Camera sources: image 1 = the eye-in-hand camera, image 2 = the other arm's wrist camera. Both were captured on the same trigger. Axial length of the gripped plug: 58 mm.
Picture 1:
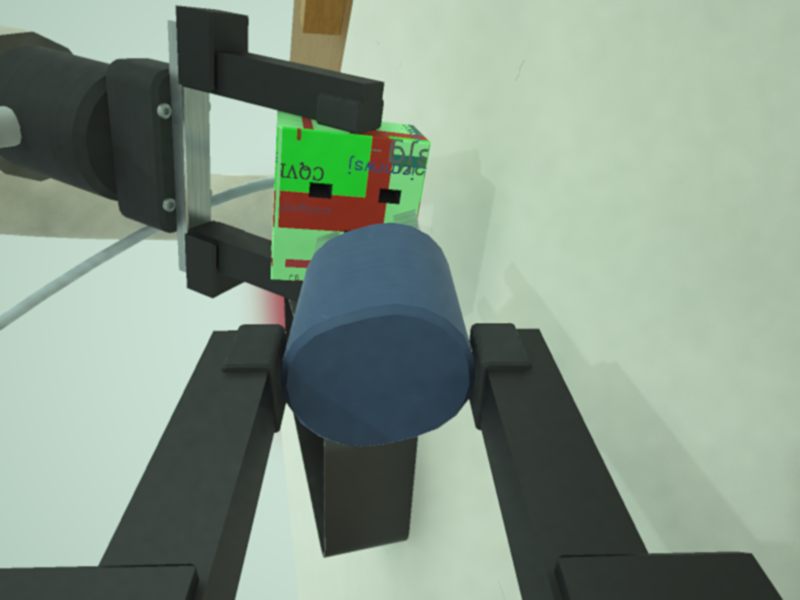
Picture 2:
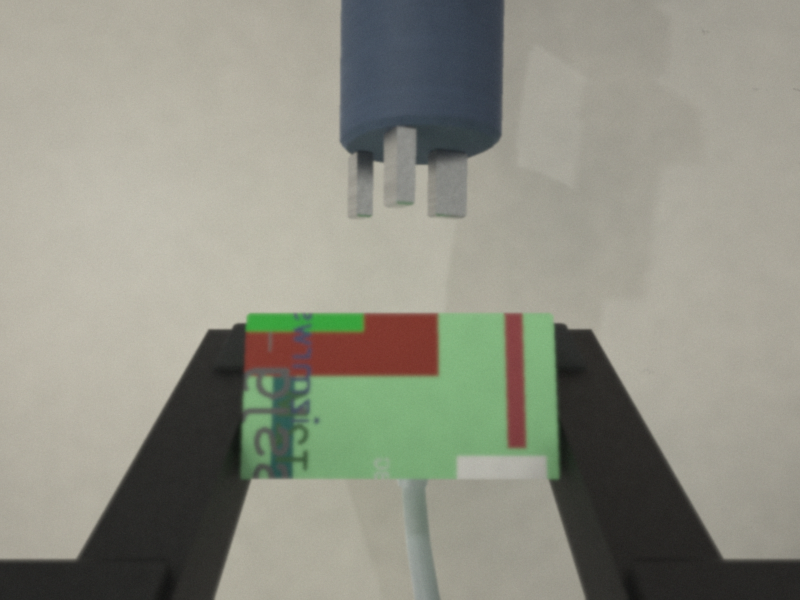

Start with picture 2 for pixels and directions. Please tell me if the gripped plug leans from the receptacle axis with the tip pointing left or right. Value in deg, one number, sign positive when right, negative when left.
-1

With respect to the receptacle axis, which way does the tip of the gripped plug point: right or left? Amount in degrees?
Left, 1°

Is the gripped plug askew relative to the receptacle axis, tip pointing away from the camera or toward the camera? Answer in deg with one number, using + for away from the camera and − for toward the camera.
9

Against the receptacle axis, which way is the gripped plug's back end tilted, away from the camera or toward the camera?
Toward

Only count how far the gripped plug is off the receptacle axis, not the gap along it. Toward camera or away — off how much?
4.7 mm away from the camera.

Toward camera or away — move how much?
4.7 mm toward the camera.

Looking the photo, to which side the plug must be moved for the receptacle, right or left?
Left

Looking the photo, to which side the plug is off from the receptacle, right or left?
Right

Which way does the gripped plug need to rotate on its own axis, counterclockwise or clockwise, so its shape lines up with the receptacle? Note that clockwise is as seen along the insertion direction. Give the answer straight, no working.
Clockwise

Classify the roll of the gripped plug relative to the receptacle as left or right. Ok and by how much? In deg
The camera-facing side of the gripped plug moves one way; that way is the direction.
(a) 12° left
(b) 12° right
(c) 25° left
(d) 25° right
d
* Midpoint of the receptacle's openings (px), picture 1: [352, 221]
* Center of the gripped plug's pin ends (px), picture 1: [378, 258]
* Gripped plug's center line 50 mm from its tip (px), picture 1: [378, 360]
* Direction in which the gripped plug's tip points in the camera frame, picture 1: [-0.04, -0.49, 0.87]
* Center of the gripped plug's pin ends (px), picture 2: [417, 215]
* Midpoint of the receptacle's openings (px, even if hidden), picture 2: [412, 324]
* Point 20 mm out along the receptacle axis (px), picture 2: [412, 231]
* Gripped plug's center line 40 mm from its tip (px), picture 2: [420, 33]
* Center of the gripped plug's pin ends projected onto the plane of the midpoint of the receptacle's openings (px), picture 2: [417, 326]
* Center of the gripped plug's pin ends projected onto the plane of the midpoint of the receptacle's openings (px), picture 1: [366, 226]

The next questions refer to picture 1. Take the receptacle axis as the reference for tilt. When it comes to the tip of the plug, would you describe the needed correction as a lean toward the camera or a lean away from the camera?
Toward

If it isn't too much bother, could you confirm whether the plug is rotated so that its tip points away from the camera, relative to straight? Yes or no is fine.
Yes
